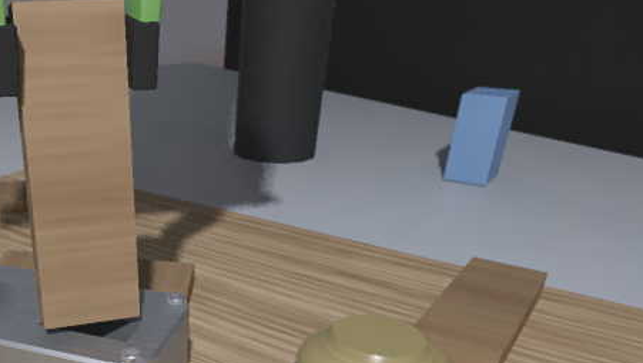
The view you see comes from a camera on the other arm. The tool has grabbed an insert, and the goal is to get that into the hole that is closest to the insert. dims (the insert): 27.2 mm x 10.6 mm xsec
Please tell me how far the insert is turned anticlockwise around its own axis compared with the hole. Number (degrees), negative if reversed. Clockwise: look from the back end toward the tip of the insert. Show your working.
Across its tip, its midline runs from (42, 323) to (134, 310)
Matched to the hole, that would run from (47, 313) to (133, 320)
So it's rolled about 38° anticlockwise
Answer: +38
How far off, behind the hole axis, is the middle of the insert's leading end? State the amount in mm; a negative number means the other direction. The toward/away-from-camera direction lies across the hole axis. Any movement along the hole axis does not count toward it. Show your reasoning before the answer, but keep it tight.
Tip at (89, 316), hole at (89, 324)
Gap along the axis ≈ 2.5 mm
Pushed straight in, it lands at (89, 324)
Its miss has a component of 0.1 px toward the viewer
Scale that way ≈ 1.64 px/mm
Offset = 0.1 / 1.64 = 0.1 mm
Answer: -0.1
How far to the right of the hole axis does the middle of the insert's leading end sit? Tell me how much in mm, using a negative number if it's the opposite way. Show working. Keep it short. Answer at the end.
Tip at (89, 316), hole at (89, 324)
Gap along the axis ≈ 2.5 mm
Pushed straight in, it lands at (89, 324)
Its miss has a component of 0.2 px to the right
Scale that way ≈ 3.47 px/mm
Offset = 0.2 / 3.47 = 0.1 mm
Answer: +0.1
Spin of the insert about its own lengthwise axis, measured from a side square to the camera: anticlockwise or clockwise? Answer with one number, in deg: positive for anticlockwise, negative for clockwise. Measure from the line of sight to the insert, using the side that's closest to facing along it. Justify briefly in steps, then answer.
Across its tip, its midline runs from (42, 323) to (134, 310)
Square to the camera, that would run from (41, 320) to (136, 313)
So it's rolled about 11° anticlockwise
Answer: +11
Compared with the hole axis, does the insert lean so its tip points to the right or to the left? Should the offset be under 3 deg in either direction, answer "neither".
neither
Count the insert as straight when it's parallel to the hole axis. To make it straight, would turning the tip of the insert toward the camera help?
No
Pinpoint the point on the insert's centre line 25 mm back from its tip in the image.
(82, 231)
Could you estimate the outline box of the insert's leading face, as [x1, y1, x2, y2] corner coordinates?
[39, 305, 139, 329]
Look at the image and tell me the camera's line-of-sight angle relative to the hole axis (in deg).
62
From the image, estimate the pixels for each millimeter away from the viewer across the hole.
1.6
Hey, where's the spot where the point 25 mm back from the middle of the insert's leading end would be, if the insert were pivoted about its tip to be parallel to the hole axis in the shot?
(86, 234)
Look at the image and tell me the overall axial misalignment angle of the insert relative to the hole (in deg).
9
